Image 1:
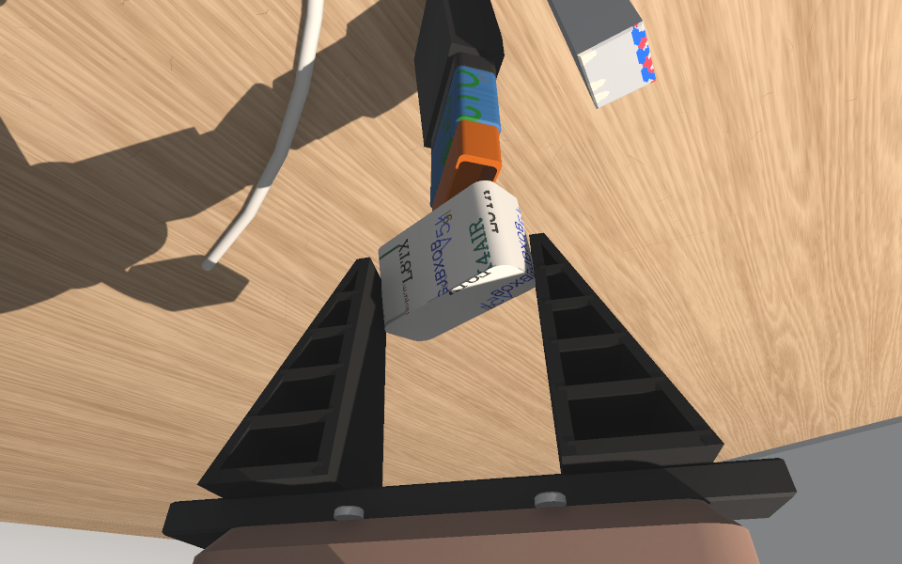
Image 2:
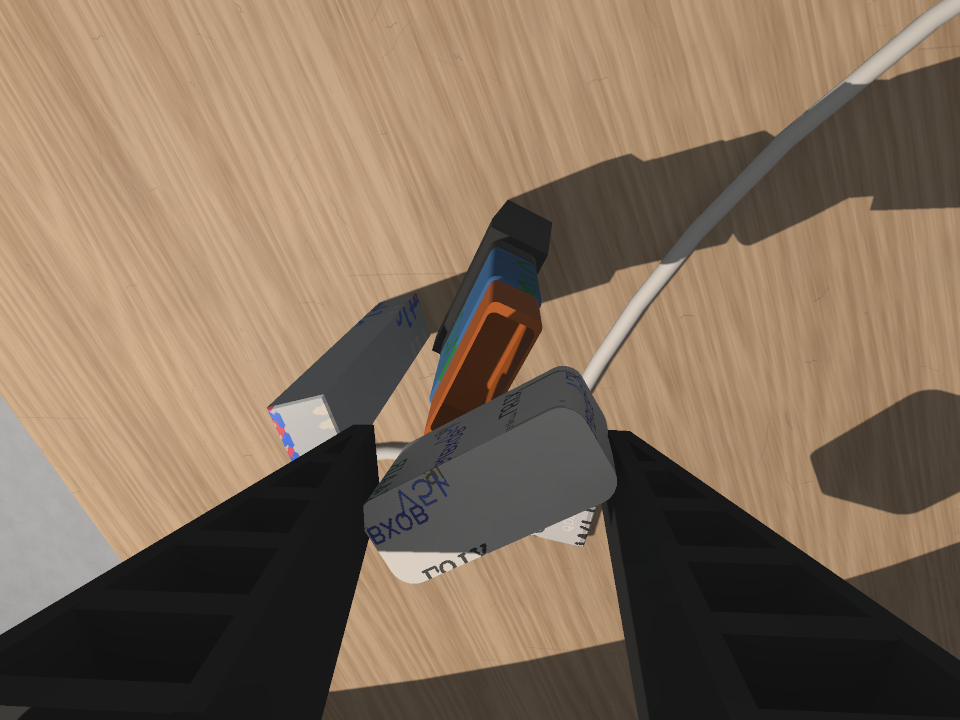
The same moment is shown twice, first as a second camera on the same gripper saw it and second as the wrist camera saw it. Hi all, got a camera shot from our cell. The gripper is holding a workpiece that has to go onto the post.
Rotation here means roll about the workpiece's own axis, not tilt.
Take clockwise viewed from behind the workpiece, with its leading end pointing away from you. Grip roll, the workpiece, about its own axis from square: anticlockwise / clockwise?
anticlockwise
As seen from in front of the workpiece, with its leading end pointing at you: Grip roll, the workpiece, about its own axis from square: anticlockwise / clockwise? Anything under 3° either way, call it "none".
clockwise
